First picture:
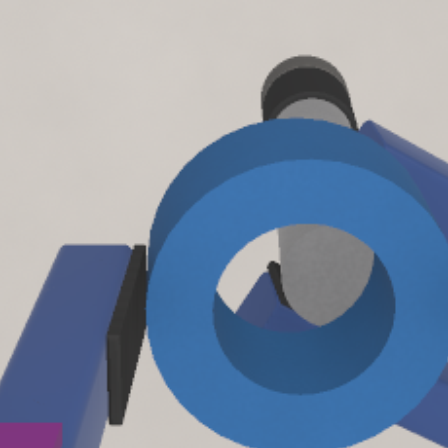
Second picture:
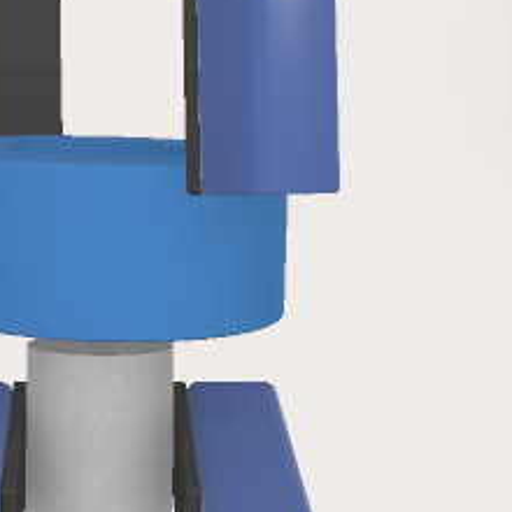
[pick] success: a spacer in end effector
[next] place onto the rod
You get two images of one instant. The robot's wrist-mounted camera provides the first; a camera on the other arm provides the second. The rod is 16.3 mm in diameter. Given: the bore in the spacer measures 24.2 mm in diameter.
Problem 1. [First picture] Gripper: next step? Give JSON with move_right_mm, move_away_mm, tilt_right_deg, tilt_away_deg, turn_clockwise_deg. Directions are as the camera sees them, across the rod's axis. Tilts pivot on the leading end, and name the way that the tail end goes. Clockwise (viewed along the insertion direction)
{"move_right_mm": 6.1, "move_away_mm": 5.6, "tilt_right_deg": -3, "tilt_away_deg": -1, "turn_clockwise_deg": 0}
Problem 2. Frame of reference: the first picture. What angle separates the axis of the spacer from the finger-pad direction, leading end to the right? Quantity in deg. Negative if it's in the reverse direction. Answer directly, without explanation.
-5
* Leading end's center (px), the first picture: (291, 255)
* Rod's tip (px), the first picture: (336, 277)
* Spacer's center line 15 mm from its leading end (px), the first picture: (301, 299)
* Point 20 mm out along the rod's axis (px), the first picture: (347, 337)
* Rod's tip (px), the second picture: (100, 344)
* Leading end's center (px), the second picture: (103, 307)
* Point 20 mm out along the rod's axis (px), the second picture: (101, 163)
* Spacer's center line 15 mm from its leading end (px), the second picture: (106, 178)
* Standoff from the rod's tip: 3 mm
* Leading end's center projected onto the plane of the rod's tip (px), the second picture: (102, 333)
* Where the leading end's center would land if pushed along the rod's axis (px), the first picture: (290, 247)
